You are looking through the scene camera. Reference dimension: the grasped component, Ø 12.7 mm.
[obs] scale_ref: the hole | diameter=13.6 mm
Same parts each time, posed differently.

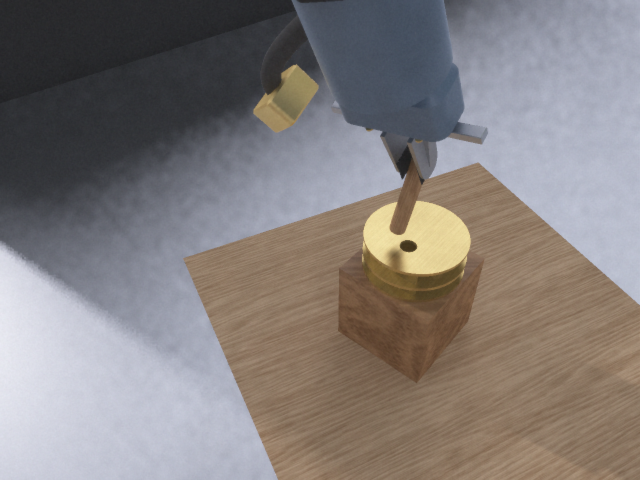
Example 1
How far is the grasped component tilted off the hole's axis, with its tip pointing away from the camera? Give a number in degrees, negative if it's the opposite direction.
4
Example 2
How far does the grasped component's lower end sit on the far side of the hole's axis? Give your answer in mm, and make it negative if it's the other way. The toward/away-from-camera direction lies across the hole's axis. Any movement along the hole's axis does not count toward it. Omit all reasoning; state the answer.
3.7
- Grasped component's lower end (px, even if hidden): (397, 229)

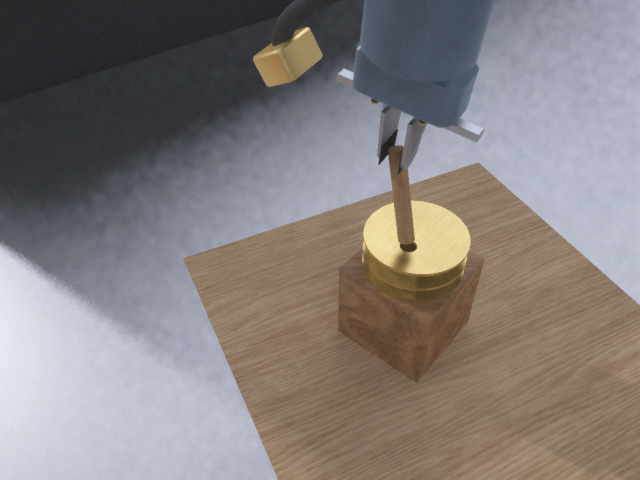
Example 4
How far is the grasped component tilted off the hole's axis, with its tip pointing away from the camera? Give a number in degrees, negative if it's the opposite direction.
-17
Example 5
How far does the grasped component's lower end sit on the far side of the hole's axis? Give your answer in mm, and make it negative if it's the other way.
-4.4
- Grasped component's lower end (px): (406, 241)

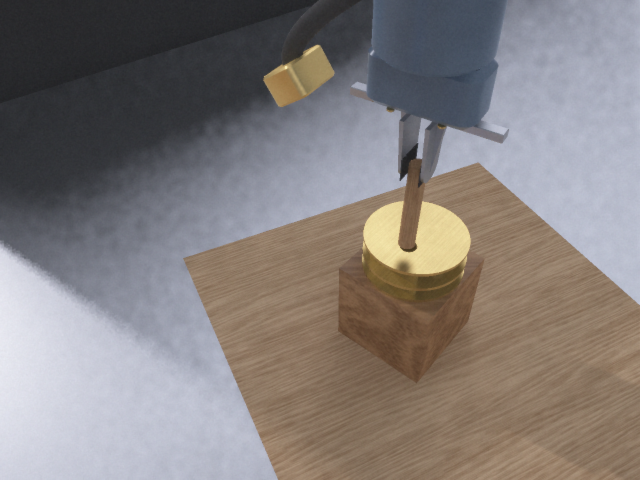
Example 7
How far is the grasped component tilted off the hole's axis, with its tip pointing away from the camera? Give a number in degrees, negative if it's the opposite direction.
-2
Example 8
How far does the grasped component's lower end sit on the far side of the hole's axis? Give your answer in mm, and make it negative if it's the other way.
-9.8
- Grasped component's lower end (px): (406, 244)

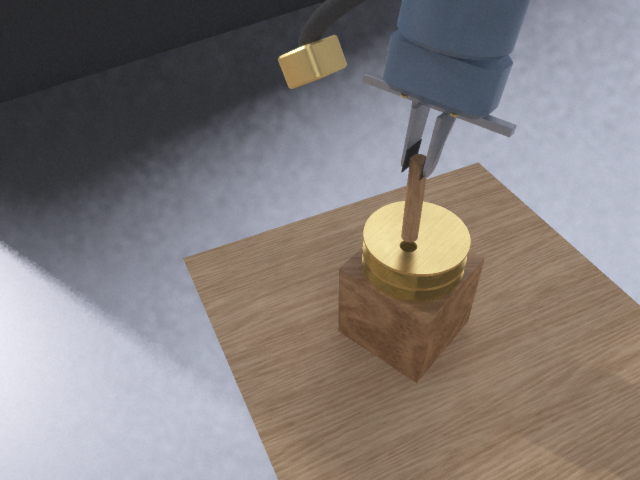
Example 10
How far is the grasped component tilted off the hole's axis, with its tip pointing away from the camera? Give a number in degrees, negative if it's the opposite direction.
0
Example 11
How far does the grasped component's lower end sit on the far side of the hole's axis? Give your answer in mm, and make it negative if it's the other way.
-0.1
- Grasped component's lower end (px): (409, 237)

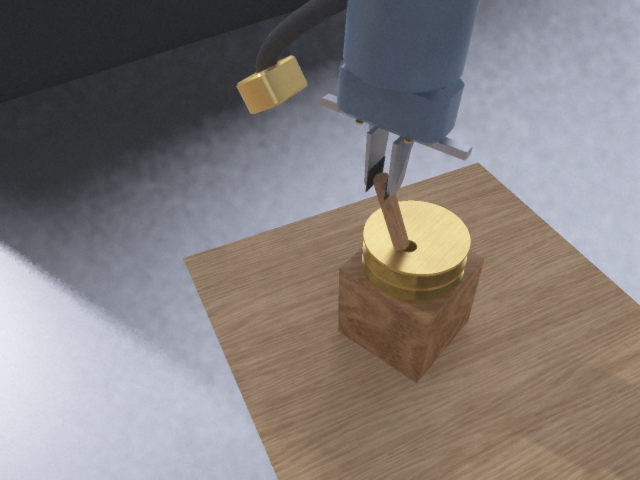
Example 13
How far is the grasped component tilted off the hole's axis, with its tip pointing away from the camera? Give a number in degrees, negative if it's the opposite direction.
9
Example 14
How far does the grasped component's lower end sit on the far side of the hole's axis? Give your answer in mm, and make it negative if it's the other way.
-2.5
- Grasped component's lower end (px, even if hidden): (401, 244)

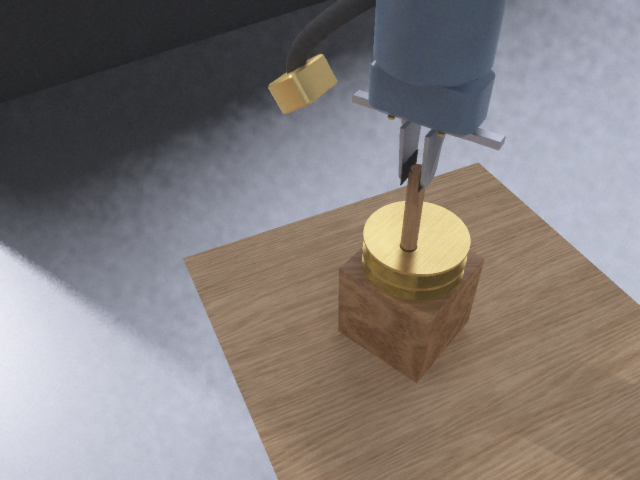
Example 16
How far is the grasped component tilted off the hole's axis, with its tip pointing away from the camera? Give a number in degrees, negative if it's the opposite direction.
0
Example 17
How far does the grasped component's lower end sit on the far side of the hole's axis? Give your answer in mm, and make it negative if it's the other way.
0.0
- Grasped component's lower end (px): (408, 245)

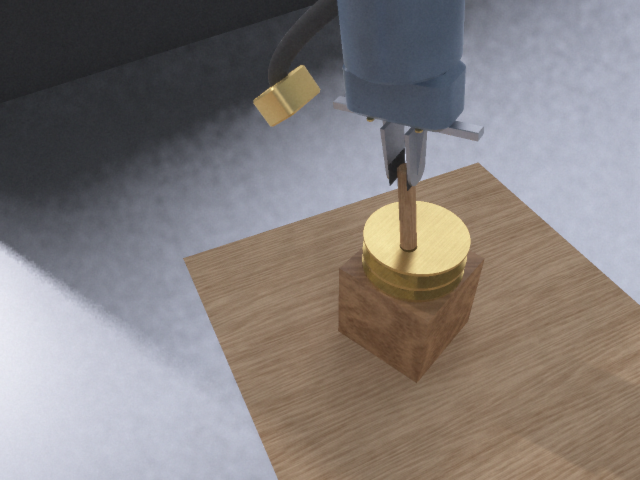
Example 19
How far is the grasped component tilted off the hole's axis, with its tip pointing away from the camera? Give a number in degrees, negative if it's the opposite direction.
0
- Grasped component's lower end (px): (408, 245)
